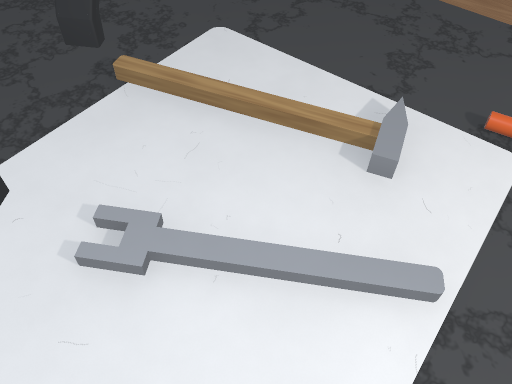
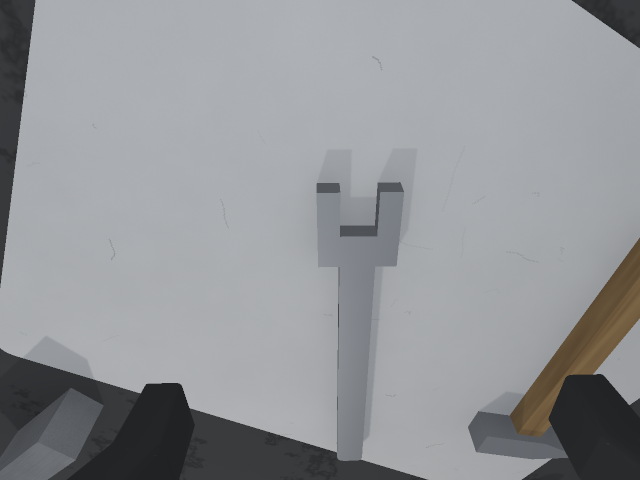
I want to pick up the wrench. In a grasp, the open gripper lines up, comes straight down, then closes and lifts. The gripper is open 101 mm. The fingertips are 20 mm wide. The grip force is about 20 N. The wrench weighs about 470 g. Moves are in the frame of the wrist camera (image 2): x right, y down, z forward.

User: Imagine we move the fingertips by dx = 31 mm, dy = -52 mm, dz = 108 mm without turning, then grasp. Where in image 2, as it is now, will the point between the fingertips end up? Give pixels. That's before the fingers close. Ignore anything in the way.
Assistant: (403, 227)

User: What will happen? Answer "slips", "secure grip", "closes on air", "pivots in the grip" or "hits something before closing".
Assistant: pivots in the grip
